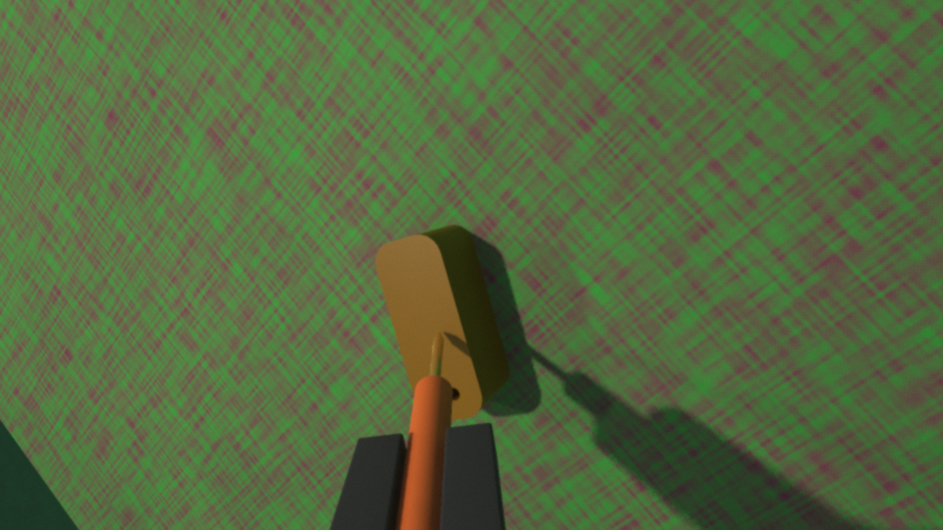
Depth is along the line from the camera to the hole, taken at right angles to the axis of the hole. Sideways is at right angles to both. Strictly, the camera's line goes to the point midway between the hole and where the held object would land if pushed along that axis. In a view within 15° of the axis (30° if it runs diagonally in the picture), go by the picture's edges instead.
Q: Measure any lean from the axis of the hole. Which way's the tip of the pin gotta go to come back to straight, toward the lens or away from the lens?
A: Toward
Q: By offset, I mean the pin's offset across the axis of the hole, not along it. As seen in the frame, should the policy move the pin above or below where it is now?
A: Below
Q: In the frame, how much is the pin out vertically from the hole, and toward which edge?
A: 16.6 mm, toward the top edge
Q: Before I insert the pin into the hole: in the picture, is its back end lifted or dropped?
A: Dropped
